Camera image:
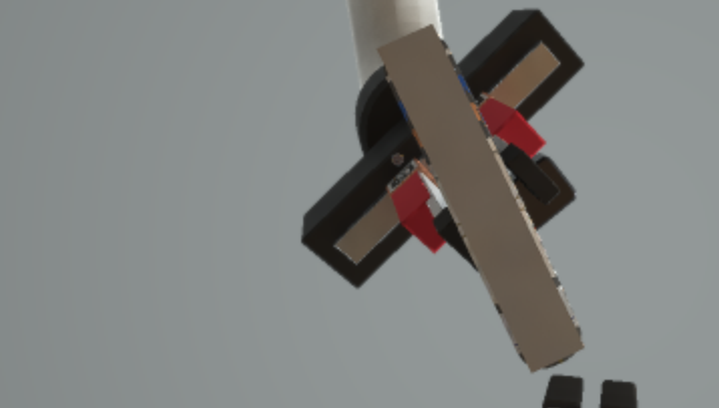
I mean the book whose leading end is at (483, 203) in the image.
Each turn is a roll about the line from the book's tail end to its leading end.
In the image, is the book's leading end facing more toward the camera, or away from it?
Toward
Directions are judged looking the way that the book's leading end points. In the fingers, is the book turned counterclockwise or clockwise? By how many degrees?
19.8 degrees counterclockwise
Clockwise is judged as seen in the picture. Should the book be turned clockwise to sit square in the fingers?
No
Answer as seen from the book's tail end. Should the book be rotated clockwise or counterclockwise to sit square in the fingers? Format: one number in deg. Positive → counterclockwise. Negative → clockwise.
-19.8
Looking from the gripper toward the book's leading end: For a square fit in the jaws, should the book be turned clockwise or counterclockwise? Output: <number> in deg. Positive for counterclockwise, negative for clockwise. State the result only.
-19.8
